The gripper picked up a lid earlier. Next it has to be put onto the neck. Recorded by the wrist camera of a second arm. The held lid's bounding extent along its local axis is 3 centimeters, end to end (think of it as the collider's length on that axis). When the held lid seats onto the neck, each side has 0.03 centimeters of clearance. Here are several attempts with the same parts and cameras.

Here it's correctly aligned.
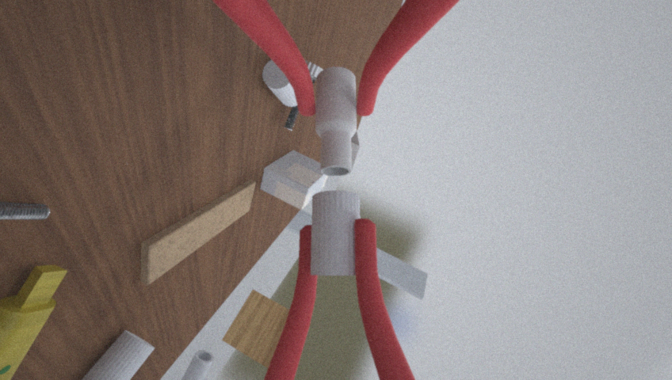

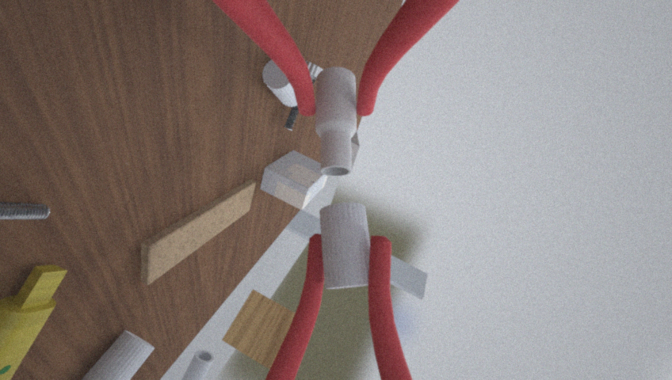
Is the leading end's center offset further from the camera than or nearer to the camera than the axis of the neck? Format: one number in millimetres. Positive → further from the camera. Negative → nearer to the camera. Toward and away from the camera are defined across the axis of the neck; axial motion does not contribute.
4
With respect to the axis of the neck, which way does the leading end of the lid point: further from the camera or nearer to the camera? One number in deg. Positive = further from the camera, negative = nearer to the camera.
4
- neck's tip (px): (335, 171)
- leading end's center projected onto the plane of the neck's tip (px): (342, 175)
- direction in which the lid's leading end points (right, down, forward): [-0.09, -0.93, 0.35]
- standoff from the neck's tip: 15 mm

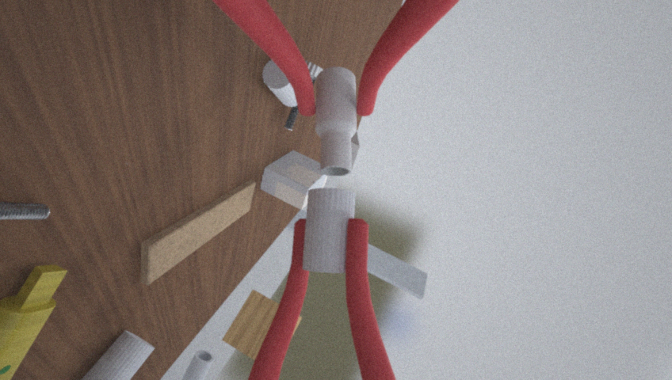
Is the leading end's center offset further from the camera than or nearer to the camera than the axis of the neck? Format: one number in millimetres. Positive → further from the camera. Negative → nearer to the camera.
-1
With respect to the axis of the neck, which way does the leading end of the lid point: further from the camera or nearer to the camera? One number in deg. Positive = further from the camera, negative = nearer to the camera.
-6
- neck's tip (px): (335, 171)
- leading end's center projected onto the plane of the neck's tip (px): (331, 171)
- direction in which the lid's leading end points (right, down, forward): [0.06, -0.98, 0.18]
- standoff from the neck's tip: 9 mm

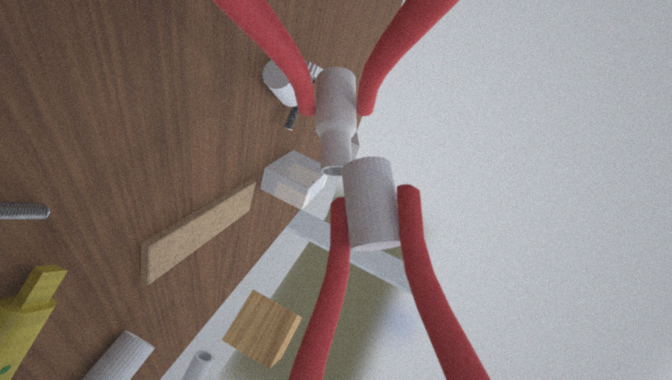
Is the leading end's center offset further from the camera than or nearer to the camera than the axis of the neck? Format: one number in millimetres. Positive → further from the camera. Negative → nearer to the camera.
-8
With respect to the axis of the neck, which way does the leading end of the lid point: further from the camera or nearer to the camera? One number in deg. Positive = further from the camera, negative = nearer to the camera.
4
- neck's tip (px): (335, 171)
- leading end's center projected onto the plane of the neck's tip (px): (365, 164)
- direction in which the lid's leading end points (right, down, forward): [-0.11, -0.93, 0.35]
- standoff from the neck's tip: 1 mm

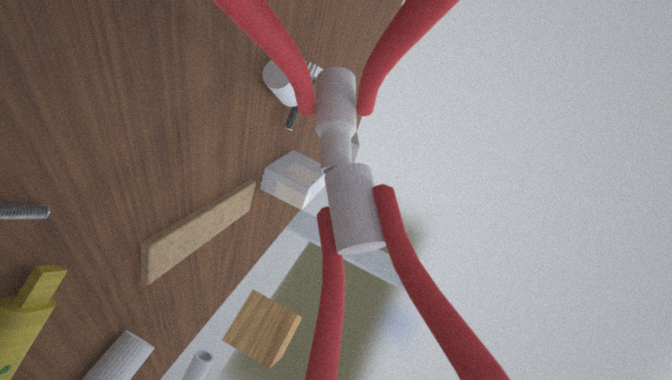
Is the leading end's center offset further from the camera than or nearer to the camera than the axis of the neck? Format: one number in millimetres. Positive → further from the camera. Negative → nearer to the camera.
-3
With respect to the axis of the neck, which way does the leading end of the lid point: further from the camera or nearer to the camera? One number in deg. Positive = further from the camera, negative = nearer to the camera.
6
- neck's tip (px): (335, 171)
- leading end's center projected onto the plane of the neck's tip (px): (347, 169)
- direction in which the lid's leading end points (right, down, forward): [-0.17, -0.91, 0.38]
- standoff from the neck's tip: 2 mm

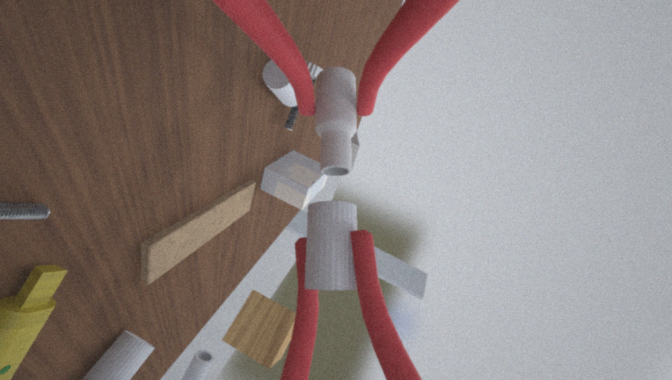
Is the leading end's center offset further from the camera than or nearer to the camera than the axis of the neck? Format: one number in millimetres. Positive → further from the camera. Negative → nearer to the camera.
-3
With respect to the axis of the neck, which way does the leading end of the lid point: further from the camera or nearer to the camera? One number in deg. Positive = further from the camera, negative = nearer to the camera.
0
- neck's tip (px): (335, 171)
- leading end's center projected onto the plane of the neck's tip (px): (332, 169)
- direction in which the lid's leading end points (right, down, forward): [0.01, -0.96, 0.27]
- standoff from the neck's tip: 15 mm

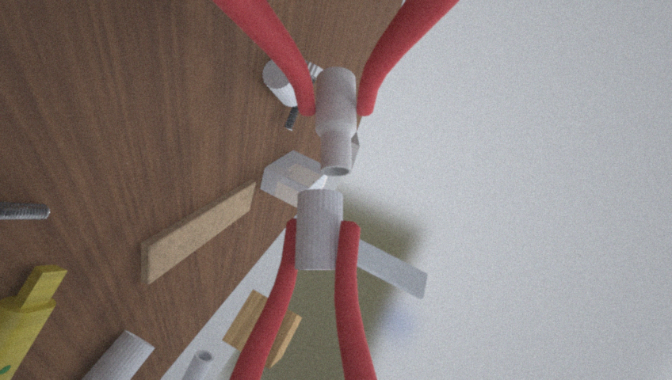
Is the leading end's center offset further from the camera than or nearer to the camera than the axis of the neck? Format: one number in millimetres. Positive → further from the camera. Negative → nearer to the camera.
5
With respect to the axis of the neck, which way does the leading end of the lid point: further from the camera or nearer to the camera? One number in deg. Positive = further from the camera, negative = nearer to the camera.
0
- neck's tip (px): (335, 171)
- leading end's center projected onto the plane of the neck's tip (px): (320, 175)
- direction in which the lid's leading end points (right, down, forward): [0.00, -0.96, 0.28]
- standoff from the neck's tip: 9 mm

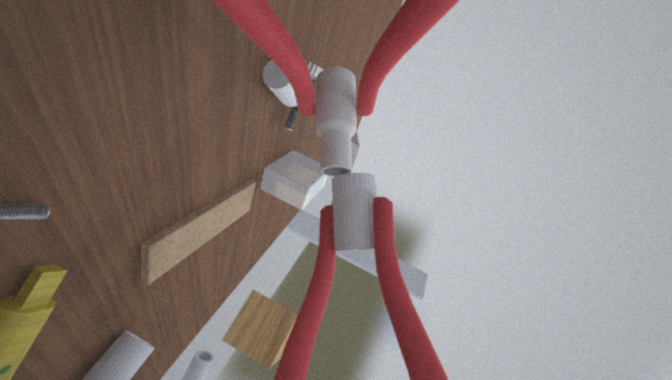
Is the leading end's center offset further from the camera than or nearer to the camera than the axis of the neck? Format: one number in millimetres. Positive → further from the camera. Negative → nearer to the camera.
6
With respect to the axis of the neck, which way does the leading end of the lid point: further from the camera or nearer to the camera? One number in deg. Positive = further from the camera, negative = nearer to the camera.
-4
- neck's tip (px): (335, 171)
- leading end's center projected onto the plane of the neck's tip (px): (353, 176)
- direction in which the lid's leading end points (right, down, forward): [-0.05, -0.98, 0.21]
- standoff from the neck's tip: 1 mm
